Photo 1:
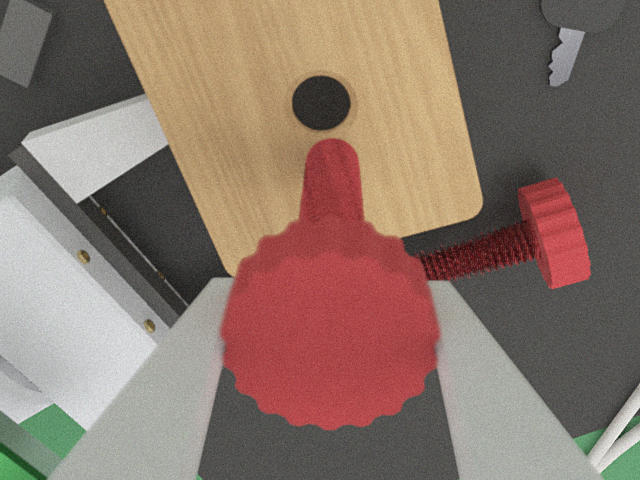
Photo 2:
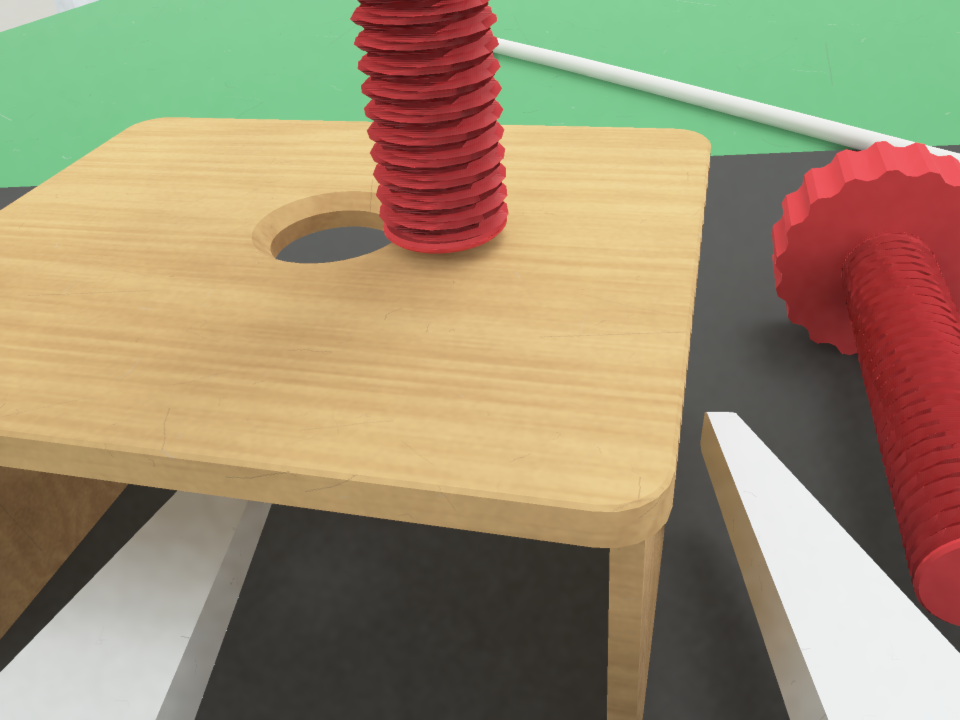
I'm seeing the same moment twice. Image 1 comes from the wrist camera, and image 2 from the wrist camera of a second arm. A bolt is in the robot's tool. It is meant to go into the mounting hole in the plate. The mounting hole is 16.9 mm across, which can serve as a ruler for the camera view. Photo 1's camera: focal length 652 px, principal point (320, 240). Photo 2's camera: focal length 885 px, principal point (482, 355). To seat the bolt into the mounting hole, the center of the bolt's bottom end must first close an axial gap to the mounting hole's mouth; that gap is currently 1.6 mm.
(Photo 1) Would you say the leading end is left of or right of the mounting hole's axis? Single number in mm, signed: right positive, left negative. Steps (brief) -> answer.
Leading end at (332, 162), mounting hole at (320, 107)
Gap along the axis ≈ 1.6 mm
Pushed straight in, it lands at (332, 160)
Its miss has a component of 13.4 px right
Scale that way ≈ 3.5 px/mm
Offset = 13.4 / 3.5 = 3.8 mm
Answer: 3.8

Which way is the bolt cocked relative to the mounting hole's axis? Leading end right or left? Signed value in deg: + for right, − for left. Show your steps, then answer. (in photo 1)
Leading end at (332, 162)
50 mm back along its center line: (331, 246)
If it were straight, that would be at (331, 246)
The difference has a component of 0.1 px left
At about 4.5 px/mm, that's 0.1 / 4.5 = 0.0 mm
Its back end leans asin(0.0 / 50) = 0° that way
Answer: 0

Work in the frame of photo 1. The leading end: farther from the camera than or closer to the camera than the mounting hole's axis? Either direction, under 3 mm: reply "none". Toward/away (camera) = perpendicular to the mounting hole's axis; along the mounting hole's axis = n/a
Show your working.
Photo 1: leading end at (332, 162), mounting hole at (320, 107)
Photo 2: leading end at (445, 225), mounting hole at (332, 224)
Let g be the gap along the axis, d the offset away from photo 1's camera, and s the offset to the right in photo 1
s ≈ 3.8 mm
In photo 1 it looks 15.5 mm out along the axis: 0.29 g + 0.96 d - 0.03 s = 15.5
In photo 2 it looks -2.3 mm out along the axis: 0.91 g - 0.31 d + 0.29 s = -2.3
Solving: g = 1.6 mm, d = 15.8 mm
Answer: Farther
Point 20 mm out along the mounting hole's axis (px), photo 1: (319, 130)
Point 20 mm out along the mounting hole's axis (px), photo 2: (304, 71)
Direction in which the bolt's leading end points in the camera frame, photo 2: [0.07, 0.82, 0.57]
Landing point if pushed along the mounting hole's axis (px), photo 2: (446, 237)

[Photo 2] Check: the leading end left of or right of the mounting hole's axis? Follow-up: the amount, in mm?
14.3 mm right

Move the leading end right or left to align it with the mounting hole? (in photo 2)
Left
